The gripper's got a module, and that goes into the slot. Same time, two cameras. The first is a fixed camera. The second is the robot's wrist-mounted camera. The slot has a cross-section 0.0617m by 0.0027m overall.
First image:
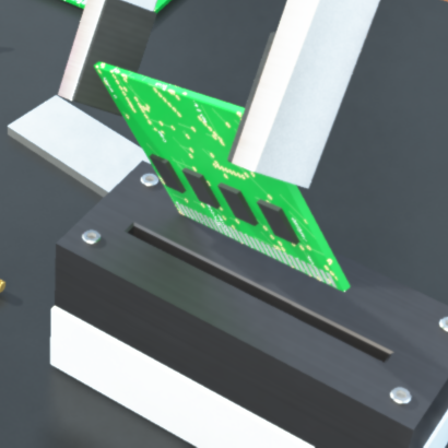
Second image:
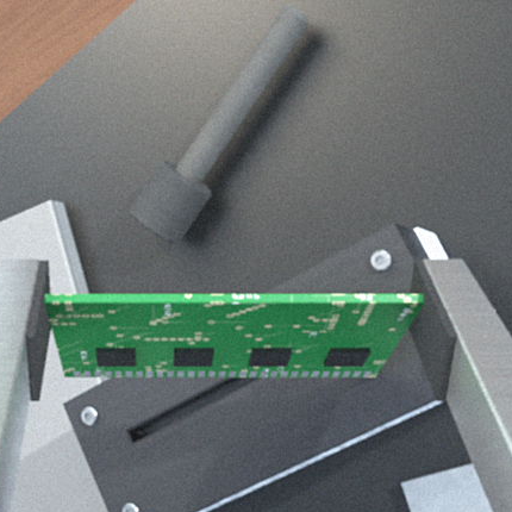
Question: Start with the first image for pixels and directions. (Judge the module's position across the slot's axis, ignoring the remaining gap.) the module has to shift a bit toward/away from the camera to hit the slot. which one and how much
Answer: away, 1.3 mm
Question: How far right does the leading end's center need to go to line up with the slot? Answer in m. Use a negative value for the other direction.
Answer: 0.0005
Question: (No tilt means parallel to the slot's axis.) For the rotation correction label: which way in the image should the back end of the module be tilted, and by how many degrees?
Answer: Right, 32°
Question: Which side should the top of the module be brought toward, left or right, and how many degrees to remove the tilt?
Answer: Right, 32°
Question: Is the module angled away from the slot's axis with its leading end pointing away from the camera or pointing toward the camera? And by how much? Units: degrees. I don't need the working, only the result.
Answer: 7 deg toward
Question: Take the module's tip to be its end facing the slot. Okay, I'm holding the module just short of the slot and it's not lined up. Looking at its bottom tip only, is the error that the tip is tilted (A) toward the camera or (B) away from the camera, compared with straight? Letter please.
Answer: A
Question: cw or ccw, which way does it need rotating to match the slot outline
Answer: ccw
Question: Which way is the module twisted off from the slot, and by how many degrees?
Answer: Clockwise, 22°
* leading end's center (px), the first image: (257, 247)
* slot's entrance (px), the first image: (253, 289)
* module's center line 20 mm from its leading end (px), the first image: (214, 170)
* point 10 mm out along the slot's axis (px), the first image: (258, 255)
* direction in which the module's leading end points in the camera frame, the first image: [0.47, 0.77, 0.44]
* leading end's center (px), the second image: (219, 373)
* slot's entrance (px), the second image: (247, 376)
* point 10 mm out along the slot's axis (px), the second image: (229, 379)
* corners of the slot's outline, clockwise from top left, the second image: (127, 431), (376, 302), (382, 315), (132, 443)
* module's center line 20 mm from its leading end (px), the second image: (226, 340)
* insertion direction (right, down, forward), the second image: [0.44, 0.04, 0.90]
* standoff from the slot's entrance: 0.0135 m
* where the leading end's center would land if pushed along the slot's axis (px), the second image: (244, 370)
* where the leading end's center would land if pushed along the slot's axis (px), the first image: (250, 293)
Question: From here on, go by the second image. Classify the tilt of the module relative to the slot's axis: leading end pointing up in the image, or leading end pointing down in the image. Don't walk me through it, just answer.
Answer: down
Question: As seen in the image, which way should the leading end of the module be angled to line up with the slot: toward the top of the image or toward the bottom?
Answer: top
